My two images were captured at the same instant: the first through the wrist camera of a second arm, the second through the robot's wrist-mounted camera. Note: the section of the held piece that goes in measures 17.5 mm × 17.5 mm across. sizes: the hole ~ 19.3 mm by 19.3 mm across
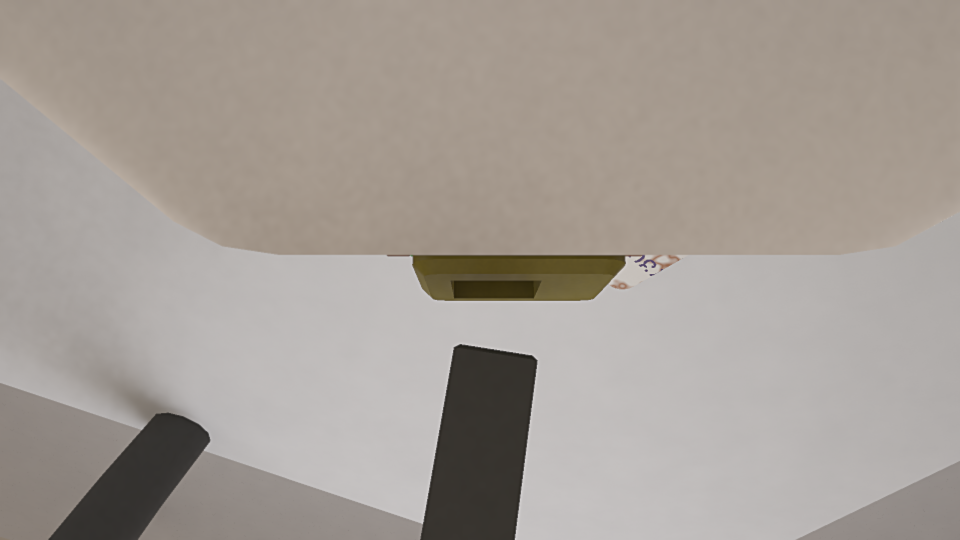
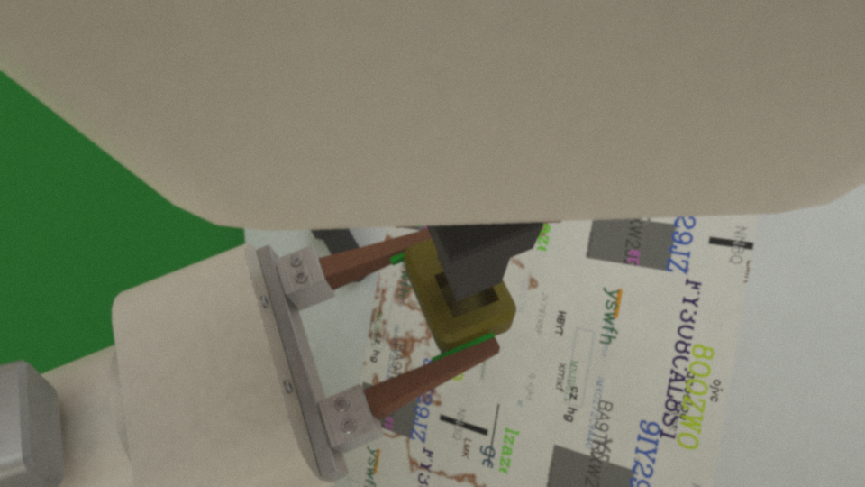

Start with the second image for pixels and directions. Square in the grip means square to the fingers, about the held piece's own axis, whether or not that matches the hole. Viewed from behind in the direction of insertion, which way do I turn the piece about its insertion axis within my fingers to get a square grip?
Clockwise
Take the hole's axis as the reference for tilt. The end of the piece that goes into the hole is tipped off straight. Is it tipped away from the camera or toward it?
away
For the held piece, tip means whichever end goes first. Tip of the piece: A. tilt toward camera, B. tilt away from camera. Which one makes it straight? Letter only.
A
